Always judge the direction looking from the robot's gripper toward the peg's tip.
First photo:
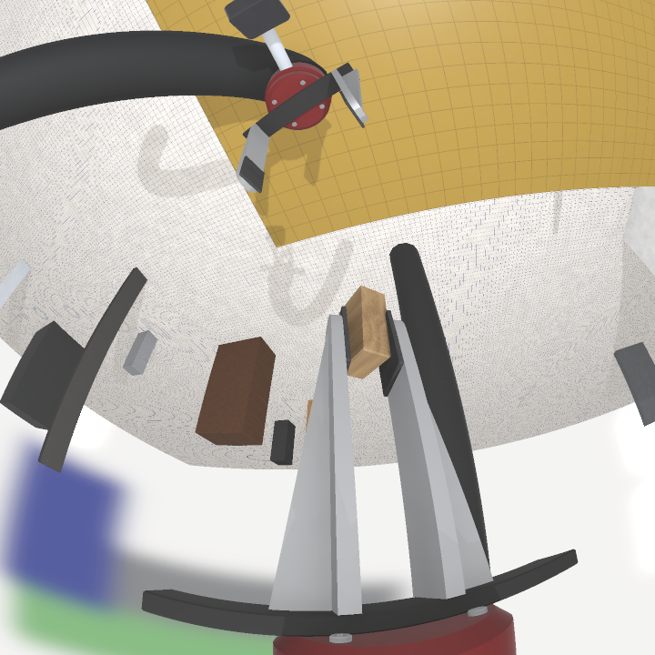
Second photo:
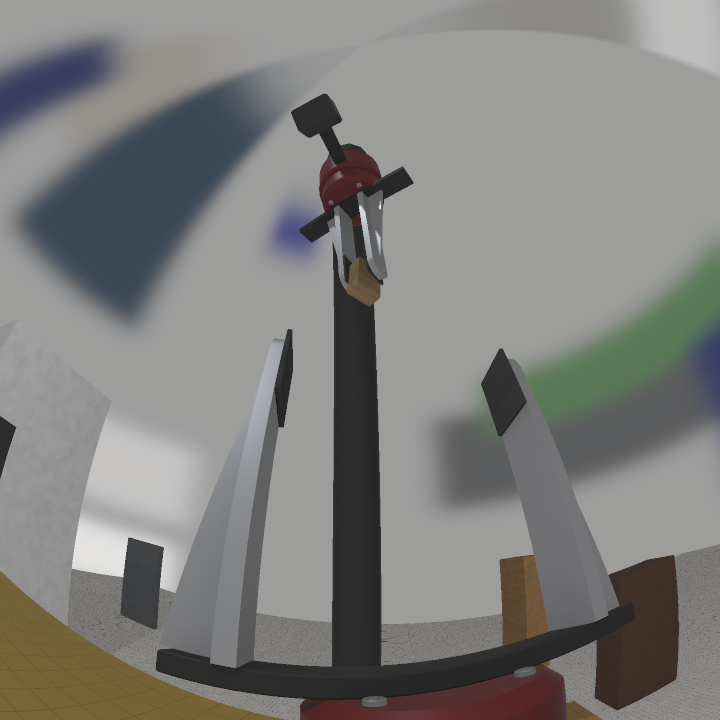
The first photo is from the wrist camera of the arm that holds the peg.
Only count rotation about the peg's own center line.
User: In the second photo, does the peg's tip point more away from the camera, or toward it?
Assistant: toward
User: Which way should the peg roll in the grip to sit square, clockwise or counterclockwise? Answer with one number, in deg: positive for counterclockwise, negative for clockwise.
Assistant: 18
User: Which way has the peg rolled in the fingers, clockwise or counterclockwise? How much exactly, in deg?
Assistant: 18 deg clockwise
